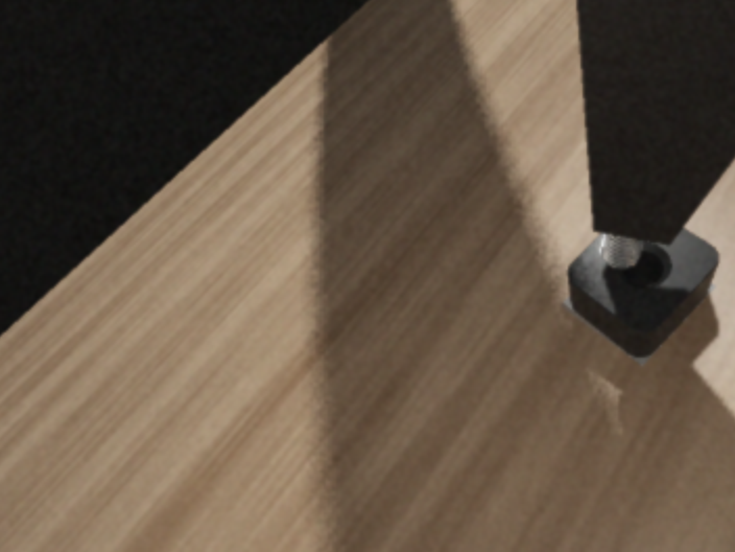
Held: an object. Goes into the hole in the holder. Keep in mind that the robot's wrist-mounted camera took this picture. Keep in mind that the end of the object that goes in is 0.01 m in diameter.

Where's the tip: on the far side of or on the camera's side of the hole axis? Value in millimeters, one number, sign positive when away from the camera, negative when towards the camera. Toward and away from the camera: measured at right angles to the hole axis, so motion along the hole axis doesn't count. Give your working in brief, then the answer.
Tip at x=619, y=253, hole at x=643, y=264
Gap along the axis ≈ 4.1 mm
Pushed straight in, it lands at x=619, y=261
Its miss has a component of 1.2 px away from the camera
Scale that way ≈ 3.29 px/mm
Offset = 1.2 / 3.29 = 0.4 mm
Final answer: 0.4

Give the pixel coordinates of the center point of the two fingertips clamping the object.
x=638, y=192

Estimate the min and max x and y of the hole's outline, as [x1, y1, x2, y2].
[622, 247, 664, 282]

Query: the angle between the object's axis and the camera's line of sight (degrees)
35 degrees

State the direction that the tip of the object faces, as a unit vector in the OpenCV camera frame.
[0.09, 0.53, 0.84]

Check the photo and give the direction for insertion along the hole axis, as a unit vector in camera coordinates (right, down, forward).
[0.21, 0.49, 0.84]

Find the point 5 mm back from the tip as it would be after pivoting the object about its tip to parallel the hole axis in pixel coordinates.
x=620, y=243
